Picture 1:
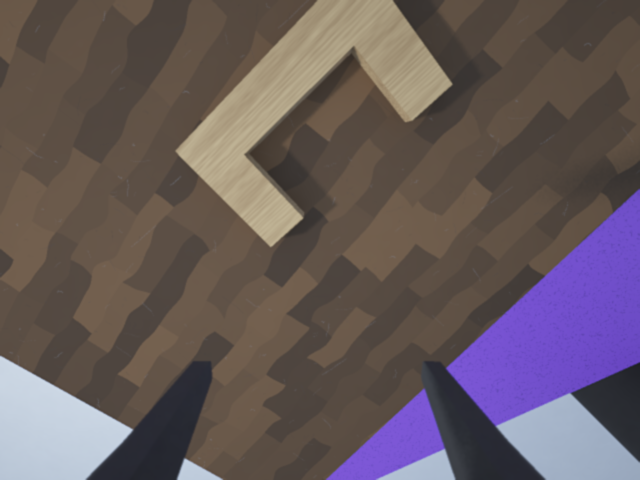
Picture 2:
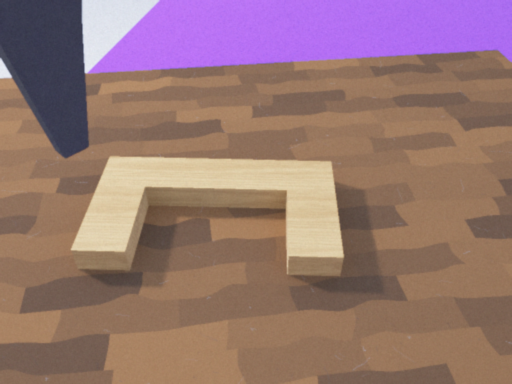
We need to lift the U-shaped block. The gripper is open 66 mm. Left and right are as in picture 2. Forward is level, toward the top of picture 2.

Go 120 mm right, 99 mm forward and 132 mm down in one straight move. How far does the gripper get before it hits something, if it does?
About 151 mm
